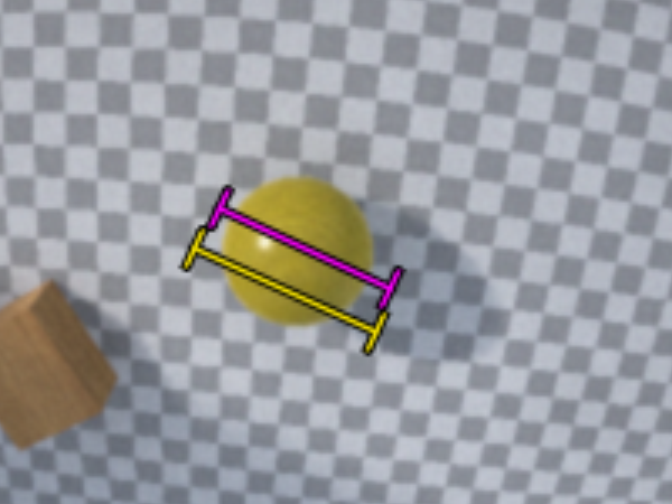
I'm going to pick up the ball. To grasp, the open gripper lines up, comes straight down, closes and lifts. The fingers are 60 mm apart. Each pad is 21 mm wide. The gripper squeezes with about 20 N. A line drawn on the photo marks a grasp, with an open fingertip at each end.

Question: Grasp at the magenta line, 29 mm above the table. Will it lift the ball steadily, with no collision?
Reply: Yes
